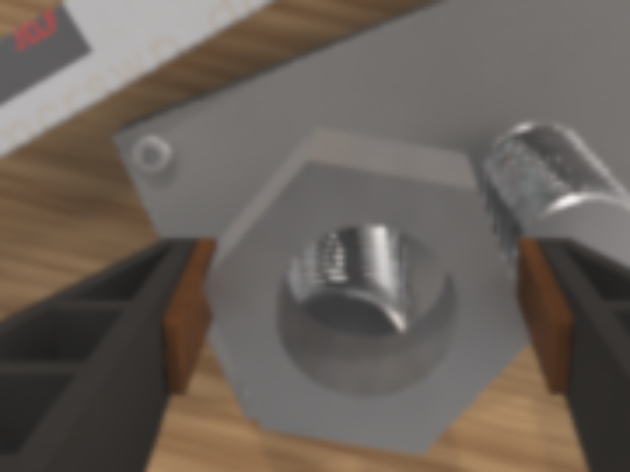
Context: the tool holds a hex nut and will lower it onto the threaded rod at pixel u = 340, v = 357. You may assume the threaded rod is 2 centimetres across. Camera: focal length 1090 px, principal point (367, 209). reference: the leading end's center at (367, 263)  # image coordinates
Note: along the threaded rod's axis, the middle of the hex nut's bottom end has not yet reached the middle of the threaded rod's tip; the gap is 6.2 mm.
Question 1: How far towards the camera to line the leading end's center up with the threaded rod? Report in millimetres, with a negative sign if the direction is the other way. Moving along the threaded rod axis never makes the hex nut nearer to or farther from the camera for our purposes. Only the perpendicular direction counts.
-15.7
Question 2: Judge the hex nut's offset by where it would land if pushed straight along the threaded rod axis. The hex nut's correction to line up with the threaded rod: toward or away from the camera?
Away
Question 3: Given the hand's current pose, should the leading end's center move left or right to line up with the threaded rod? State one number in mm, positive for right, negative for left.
-3.0
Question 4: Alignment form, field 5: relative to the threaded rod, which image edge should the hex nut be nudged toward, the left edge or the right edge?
Left edge
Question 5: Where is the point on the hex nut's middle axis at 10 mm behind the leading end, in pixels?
(366, 291)
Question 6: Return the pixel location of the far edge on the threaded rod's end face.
(338, 417)
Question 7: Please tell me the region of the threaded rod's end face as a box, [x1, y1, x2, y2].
[273, 294, 407, 417]
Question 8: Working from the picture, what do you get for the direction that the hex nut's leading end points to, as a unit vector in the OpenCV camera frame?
[0.00, -0.28, 0.96]
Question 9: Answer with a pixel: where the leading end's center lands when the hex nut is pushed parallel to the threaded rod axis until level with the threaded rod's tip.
(367, 247)
